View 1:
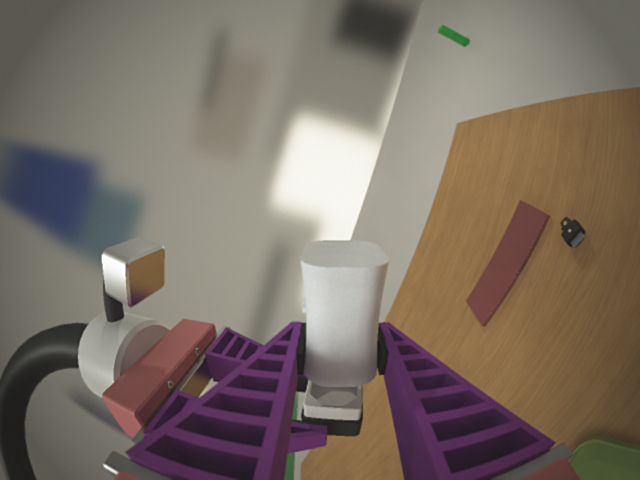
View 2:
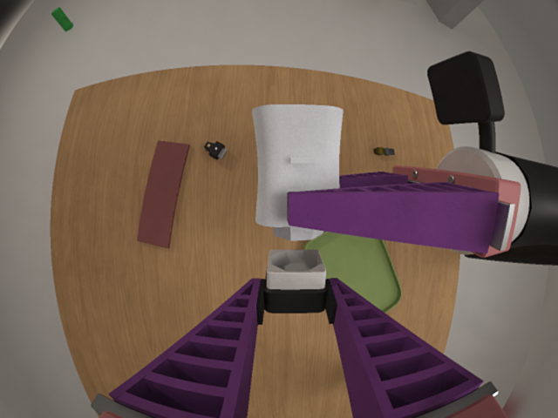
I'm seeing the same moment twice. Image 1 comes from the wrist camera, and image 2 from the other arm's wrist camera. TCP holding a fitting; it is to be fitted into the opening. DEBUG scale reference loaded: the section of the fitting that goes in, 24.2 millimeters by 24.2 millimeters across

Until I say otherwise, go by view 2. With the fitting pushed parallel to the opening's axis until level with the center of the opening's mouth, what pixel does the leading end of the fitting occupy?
[296, 258]
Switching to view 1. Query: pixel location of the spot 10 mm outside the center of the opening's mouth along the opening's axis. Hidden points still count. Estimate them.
[335, 374]
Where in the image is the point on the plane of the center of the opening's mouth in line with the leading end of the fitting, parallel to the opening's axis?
[337, 389]
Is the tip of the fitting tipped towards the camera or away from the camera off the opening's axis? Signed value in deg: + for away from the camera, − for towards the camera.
-1
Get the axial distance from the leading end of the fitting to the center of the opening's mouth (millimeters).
15 mm
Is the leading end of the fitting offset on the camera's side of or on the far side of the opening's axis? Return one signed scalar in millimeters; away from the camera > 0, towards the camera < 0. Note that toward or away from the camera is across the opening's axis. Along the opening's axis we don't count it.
-1
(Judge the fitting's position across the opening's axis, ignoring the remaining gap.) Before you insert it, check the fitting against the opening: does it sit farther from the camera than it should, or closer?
Closer
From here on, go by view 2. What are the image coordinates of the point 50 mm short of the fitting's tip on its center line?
[297, 129]
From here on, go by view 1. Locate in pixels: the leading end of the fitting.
[339, 369]
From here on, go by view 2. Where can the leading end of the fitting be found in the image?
[297, 231]
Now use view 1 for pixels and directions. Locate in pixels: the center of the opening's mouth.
[334, 388]
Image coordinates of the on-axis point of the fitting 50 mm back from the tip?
[342, 271]
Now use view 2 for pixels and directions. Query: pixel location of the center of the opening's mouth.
[295, 259]
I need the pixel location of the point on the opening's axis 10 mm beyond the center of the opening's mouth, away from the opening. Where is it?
[296, 241]
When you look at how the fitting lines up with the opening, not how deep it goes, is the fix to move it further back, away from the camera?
No
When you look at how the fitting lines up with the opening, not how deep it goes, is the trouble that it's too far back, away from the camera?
Yes
